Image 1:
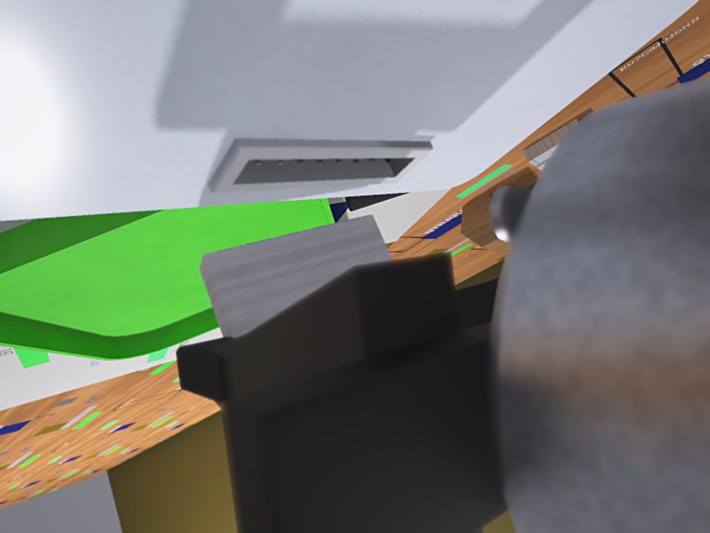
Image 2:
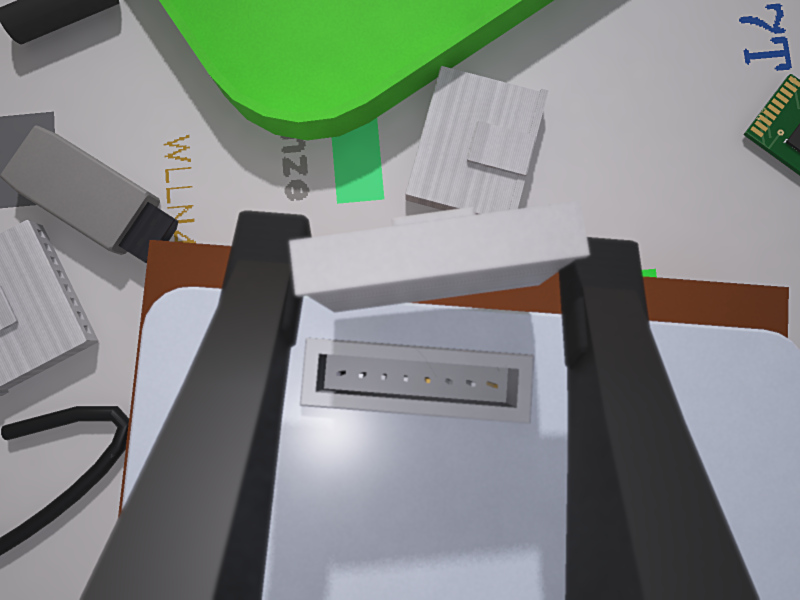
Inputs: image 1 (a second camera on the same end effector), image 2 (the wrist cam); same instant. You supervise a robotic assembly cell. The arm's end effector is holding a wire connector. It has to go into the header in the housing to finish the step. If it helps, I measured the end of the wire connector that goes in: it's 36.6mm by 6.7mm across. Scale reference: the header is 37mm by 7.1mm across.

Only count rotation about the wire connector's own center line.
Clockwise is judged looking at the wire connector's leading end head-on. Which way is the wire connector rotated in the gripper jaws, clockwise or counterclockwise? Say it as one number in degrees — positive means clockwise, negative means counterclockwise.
12
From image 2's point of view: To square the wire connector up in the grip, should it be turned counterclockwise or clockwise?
Clockwise
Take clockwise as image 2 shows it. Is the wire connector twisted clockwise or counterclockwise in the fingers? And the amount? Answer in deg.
12° counterclockwise
